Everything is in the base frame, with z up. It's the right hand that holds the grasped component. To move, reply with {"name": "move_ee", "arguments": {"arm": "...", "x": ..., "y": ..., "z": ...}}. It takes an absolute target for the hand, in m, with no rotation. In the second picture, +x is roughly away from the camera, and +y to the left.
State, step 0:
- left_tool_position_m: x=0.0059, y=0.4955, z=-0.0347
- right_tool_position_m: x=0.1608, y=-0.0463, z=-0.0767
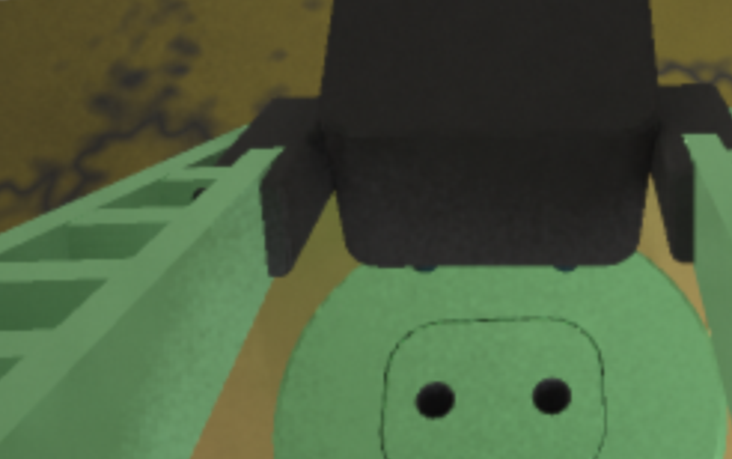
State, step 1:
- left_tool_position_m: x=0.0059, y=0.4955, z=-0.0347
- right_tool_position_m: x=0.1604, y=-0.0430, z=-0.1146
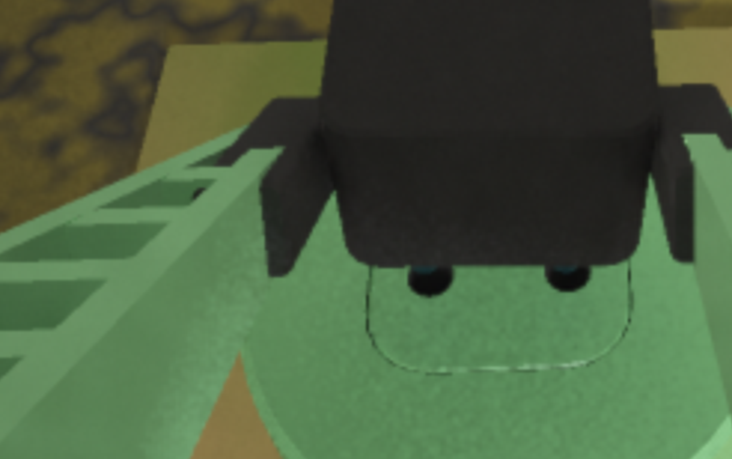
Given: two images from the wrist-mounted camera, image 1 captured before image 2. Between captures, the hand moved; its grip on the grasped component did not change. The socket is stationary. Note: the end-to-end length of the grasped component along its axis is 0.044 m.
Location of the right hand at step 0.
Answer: x=0.1608, y=-0.0463, z=-0.0767
